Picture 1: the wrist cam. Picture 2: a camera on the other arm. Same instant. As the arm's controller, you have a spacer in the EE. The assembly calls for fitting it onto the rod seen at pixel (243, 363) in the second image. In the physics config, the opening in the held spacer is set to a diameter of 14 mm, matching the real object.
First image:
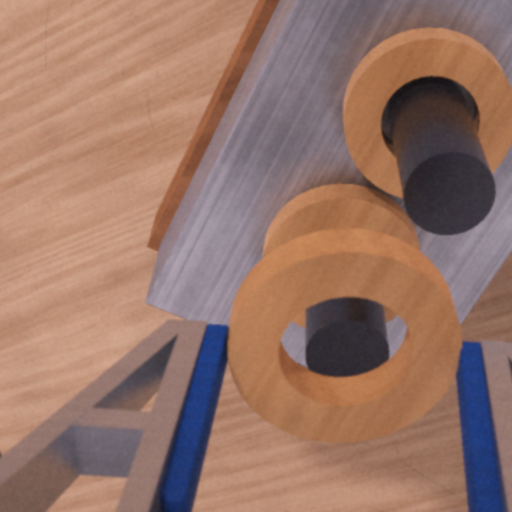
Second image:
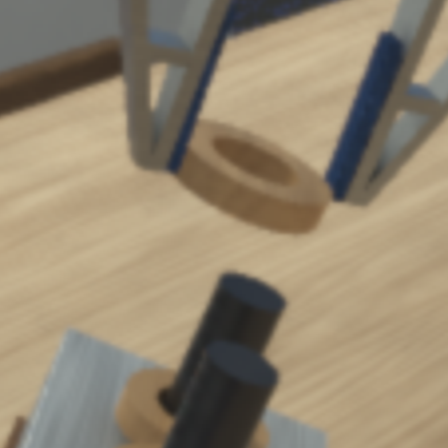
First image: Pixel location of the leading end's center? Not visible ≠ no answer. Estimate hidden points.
(343, 325)

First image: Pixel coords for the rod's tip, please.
(347, 355)

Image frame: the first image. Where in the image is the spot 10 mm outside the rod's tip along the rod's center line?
(350, 402)

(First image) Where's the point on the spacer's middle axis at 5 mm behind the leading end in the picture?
(346, 352)

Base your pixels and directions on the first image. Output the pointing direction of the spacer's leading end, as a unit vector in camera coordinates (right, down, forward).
[-0.10, -0.54, 0.84]

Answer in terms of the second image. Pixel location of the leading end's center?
(241, 191)

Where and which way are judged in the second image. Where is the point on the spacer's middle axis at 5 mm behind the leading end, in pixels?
(255, 161)

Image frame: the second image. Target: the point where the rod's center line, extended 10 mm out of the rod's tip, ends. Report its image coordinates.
(271, 303)

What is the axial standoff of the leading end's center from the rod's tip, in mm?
18.4

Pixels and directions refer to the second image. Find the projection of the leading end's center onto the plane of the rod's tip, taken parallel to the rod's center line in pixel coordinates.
(193, 298)

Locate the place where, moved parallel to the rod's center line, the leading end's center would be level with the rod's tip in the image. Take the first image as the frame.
(338, 242)

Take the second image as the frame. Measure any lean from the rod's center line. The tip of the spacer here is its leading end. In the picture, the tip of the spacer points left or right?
left

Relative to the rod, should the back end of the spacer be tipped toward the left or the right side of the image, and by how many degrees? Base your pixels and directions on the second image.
Toward the left side, 2 degrees

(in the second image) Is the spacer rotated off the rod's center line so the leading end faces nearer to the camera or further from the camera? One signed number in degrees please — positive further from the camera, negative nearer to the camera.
-1

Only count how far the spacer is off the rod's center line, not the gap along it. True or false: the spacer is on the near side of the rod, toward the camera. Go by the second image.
False

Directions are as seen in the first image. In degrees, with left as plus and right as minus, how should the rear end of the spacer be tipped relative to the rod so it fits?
+2°

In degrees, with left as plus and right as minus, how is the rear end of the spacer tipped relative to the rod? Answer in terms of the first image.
-2°
